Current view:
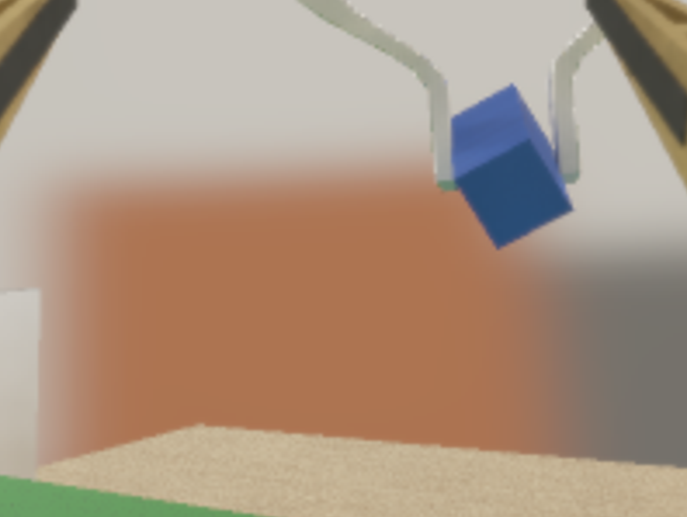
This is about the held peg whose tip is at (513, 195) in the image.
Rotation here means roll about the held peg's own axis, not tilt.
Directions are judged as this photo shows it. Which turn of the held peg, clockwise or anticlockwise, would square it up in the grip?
Clockwise

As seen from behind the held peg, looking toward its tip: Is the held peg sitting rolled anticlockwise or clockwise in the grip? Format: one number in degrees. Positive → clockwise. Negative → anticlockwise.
26
